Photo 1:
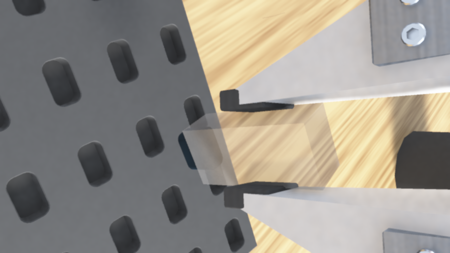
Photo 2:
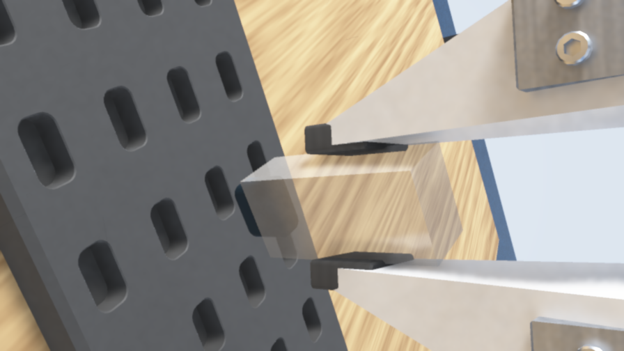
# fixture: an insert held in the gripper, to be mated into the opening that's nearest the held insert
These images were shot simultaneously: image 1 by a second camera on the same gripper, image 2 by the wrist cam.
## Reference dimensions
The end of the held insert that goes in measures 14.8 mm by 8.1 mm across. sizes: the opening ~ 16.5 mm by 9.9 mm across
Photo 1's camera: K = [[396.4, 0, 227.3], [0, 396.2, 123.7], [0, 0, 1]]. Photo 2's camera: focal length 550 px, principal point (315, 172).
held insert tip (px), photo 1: (189, 148)
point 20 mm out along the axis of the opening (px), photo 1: (177, 139)
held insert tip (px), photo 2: (251, 207)
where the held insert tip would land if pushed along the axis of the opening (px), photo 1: (149, 144)
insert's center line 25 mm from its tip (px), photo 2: (328, 205)

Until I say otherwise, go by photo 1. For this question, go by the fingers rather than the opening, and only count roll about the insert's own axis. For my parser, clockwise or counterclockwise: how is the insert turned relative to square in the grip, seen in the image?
counterclockwise

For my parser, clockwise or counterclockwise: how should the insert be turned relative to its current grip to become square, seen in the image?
clockwise

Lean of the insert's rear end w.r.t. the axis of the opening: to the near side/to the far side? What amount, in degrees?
9° to the far side

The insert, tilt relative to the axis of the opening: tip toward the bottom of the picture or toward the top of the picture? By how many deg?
6° down

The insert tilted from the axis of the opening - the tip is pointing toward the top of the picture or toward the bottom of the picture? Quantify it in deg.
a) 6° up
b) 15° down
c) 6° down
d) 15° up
c
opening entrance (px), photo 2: (170, 228)
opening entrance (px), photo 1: (150, 136)
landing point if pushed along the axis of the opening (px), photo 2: (170, 217)
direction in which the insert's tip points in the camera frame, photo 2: [-0.78, 0.06, 0.63]
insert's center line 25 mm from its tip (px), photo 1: (245, 147)
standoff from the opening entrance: 28.3 mm
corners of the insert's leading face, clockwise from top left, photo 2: (231, 190), (251, 176), (270, 223), (252, 238)
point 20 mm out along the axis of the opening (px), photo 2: (226, 222)

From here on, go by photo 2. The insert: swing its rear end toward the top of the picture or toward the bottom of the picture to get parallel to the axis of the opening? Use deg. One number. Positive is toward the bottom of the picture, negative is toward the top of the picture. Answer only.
-4

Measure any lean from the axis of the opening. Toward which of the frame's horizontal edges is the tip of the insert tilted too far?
Toward the top edge

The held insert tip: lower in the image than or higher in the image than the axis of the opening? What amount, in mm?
3.1 mm higher
